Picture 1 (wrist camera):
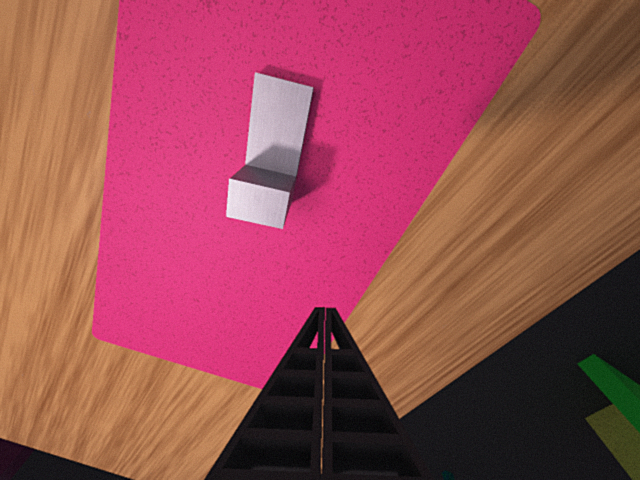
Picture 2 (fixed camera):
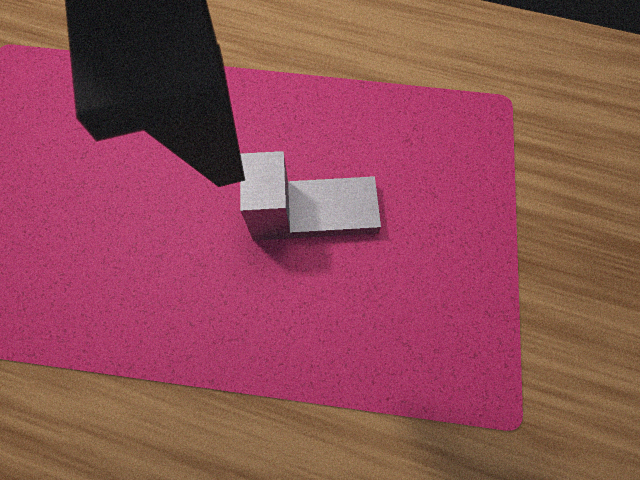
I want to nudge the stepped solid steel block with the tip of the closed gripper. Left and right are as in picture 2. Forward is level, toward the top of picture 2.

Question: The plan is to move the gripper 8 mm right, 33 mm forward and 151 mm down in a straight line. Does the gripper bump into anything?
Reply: Yes.
